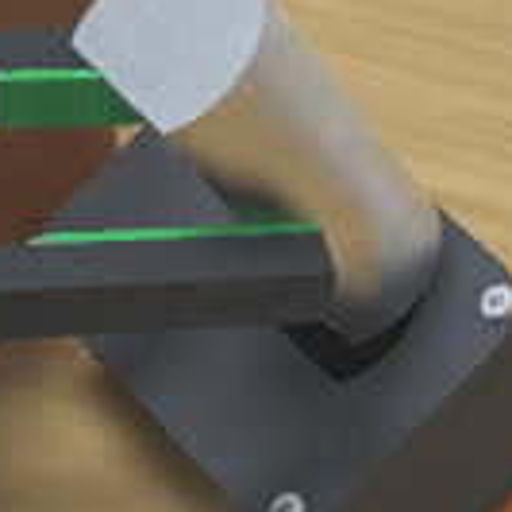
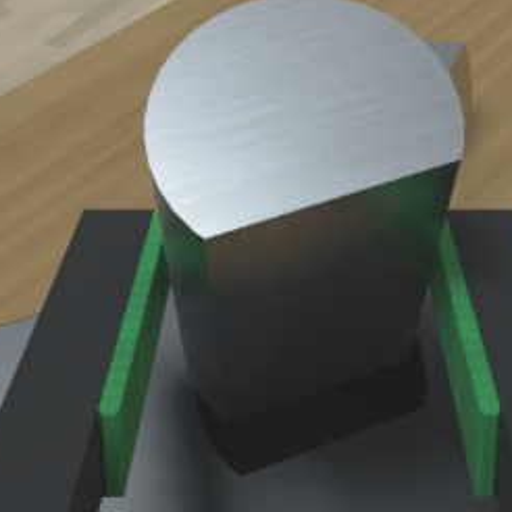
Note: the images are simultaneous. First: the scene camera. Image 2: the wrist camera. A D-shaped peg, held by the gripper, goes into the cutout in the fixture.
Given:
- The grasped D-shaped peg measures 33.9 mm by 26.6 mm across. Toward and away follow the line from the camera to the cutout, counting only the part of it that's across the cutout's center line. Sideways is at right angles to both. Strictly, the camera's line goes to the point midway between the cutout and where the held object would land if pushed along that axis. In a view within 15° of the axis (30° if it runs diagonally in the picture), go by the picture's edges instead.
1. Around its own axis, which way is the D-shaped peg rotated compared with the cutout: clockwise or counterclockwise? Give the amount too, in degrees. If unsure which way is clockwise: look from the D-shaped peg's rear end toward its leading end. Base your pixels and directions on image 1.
Clockwise, 1 degree
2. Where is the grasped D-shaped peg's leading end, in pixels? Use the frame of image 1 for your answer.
[348, 260]
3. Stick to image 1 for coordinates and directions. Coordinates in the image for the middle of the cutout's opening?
[334, 299]
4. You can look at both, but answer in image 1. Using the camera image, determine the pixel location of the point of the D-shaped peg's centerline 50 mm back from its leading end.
[193, 78]
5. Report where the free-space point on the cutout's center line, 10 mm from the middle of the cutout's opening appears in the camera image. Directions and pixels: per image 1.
[304, 266]
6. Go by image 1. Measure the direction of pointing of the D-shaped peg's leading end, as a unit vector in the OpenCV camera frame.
[0.35, 0.38, 0.86]
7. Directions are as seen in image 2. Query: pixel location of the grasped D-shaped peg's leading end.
[296, 328]
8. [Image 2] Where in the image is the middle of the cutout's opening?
[310, 376]
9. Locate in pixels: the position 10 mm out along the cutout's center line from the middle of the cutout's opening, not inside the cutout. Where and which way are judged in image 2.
[311, 351]
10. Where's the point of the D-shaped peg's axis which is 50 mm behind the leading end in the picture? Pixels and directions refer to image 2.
[303, 161]
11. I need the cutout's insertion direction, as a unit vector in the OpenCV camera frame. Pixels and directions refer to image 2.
[0.00, 0.61, 0.79]
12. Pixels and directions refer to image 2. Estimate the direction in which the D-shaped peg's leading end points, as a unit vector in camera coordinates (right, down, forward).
[-0.02, 0.62, 0.79]
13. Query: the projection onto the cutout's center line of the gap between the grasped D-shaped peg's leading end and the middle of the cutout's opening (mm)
4 mm
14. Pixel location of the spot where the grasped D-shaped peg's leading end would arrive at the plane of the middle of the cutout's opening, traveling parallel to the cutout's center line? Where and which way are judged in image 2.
[296, 338]
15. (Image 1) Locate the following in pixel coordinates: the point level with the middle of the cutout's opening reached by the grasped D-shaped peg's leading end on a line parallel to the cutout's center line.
[360, 274]
